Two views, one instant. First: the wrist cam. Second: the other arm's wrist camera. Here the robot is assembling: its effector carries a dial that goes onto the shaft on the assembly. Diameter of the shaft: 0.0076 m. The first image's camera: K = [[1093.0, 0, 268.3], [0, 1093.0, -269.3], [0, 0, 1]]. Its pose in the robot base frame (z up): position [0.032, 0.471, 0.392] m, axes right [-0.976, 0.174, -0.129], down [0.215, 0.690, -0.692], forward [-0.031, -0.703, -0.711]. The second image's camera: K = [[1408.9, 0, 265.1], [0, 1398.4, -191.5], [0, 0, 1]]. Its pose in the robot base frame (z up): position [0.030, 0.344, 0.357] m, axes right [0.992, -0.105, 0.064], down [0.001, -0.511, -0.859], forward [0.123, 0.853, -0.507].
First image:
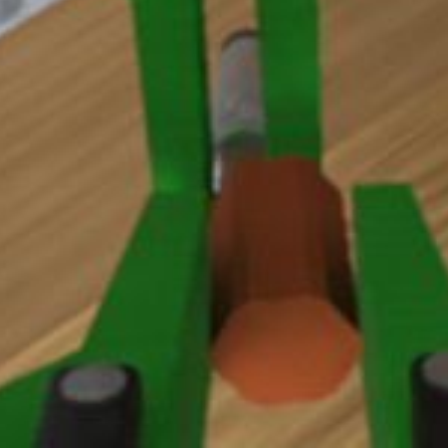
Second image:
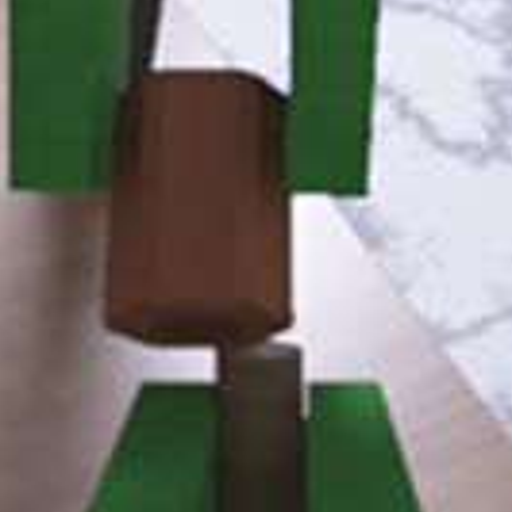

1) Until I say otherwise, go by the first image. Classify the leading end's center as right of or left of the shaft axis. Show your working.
Leading end at (276, 204), shaft at (242, 256)
Gap along the axis ≈ 3.2 mm
Pushed straight on, it lands at (276, 195)
Its miss has a component of 34.7 px right
Scale that way ≈ 8.31 px/mm
Offset = 34.7 / 8.31 = 4.2 mm
So: right
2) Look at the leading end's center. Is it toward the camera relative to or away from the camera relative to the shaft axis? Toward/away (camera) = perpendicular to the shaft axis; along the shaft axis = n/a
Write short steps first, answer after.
The first image: leading end at (276, 204), shaft at (242, 256)
The second image: leading end at (198, 328), shaft at (258, 349)
Let g be the gap along the axis, d the offset away from the first image's camera, and s the offset to the right in the first image
s ≈ 4.2 mm
In the first image it looks -5.6 mm out along the axis: 0.35 g + 0.94 d - 0.04 s = -5.6
In the second image it looks 1.7 mm out along the axis: 0.98 g + 0.21 d + 0.02 s = 1.7
Solving: g = 3.1 mm, d = -6.9 mm
So: toward
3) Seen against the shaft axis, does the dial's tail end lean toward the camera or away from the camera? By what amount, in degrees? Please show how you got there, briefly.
If it were straight, the dial would be seen about 18° from end-on
It's seen about 44° from end-on
Its tail end leans 44 - 18 = 26° away from the camera, so its leading end points toward the camera
So: away, 26°
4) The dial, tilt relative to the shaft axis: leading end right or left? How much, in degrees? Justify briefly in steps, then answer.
Leading end at (276, 204)
10 mm back along its center line: (281, 274)
If it were straight, that would be at (278, 236)
The difference has a component of 2.3 px right
At about 9.18 px/mm, that's 2.3 / 9.18 = 0.3 mm
Its tail end leans asin(0.3 / 10) = 2° that way, so its leading end points left
So: left, 2°
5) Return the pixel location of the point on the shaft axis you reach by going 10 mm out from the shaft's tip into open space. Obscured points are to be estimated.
(241, 291)
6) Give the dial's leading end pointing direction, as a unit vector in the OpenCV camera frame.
[-0.04, -0.35, 0.93]
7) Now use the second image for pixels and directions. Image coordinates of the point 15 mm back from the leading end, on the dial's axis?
(202, 150)
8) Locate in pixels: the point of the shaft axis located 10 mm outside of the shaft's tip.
(256, 228)
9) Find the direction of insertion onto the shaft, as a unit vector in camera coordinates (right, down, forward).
[0.02, 0.99, -0.16]
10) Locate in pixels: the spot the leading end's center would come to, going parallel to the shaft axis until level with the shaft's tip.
(199, 369)
